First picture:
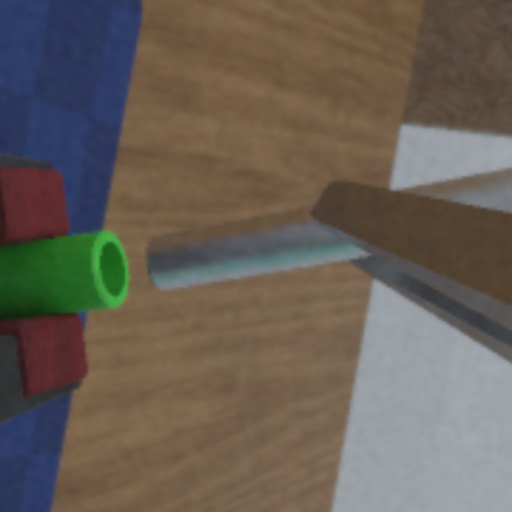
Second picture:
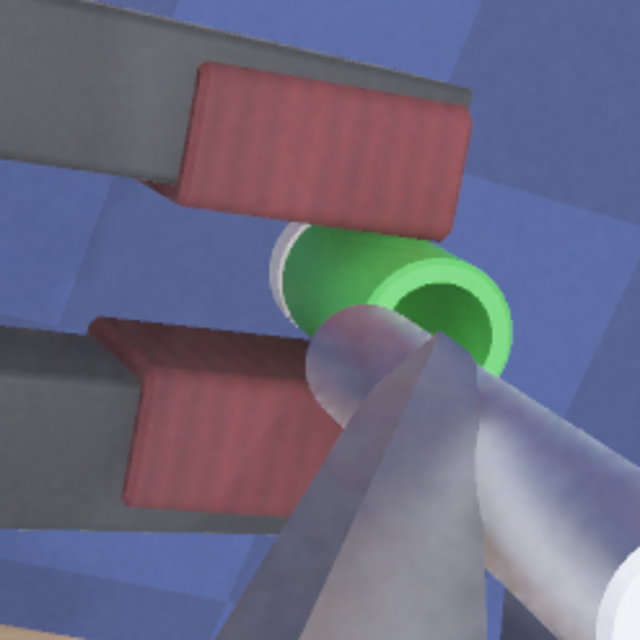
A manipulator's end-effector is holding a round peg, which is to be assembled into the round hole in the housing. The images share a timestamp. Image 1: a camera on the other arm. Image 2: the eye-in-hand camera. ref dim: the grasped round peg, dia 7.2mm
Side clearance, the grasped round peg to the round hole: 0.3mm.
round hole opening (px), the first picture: [112, 269]
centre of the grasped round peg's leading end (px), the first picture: [157, 263]
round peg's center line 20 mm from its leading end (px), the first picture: [300, 237]
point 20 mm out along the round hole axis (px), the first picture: [247, 251]
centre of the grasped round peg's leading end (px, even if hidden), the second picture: [363, 361]
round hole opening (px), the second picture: [437, 339]
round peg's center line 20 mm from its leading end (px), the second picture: [452, 433]
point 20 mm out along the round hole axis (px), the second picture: [545, 414]
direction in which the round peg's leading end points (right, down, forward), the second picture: [-0.30, -0.11, 0.95]
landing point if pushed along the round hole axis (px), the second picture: [318, 324]
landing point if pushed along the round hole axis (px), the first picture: [85, 273]
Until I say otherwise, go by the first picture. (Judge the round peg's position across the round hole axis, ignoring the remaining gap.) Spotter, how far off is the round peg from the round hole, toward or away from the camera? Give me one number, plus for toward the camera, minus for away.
+8 mm
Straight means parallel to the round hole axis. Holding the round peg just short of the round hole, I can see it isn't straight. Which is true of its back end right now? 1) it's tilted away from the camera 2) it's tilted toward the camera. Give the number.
2
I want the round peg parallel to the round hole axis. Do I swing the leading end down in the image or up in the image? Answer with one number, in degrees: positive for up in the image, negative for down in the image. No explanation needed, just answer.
2
